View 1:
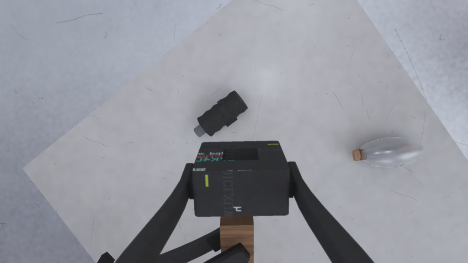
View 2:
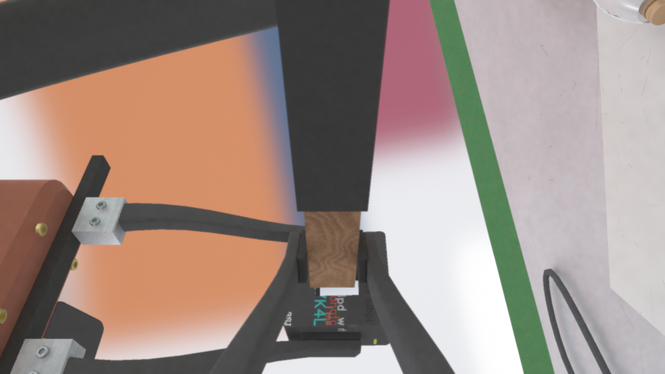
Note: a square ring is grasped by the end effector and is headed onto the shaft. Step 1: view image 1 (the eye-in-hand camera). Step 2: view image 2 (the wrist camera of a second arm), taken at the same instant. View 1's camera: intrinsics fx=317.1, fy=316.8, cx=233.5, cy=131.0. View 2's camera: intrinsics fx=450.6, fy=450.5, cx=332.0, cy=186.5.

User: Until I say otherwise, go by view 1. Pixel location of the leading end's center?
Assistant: [241, 194]

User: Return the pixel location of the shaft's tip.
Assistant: [236, 215]

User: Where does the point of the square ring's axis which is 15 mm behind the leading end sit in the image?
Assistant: [240, 163]

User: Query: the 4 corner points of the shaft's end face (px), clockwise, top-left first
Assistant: [221, 207], [252, 206], [253, 225], [219, 225]

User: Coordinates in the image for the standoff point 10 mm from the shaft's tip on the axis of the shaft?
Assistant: [236, 196]

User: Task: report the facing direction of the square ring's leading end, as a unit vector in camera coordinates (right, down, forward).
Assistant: [0.02, 0.96, 0.27]

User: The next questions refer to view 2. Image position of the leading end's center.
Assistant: [337, 275]

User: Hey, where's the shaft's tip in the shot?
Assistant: [332, 267]

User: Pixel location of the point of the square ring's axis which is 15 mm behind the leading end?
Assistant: [338, 294]

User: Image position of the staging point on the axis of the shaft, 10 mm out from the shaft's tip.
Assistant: [332, 281]

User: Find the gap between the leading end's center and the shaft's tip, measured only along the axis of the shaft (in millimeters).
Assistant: 10 mm

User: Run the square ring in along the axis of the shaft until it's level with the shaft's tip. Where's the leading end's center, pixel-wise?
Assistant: [337, 262]

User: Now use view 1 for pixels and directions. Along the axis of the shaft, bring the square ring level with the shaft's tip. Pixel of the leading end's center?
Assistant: [241, 213]

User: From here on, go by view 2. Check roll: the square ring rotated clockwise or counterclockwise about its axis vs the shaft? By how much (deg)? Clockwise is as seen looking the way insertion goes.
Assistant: 0 degrees

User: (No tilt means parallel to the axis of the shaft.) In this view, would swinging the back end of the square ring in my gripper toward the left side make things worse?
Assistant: No

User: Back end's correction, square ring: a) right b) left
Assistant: b

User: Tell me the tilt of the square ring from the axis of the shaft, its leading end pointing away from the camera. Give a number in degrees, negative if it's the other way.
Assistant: 0

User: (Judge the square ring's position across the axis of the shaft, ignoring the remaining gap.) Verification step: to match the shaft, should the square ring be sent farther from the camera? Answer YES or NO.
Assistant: NO

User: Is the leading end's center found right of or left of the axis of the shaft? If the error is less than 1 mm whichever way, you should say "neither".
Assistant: Right
